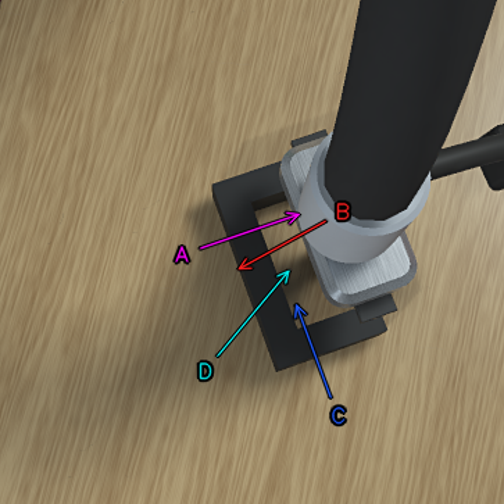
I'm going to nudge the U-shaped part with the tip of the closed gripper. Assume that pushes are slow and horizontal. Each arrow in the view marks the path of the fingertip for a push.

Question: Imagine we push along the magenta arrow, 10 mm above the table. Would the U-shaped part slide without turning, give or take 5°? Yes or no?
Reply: No
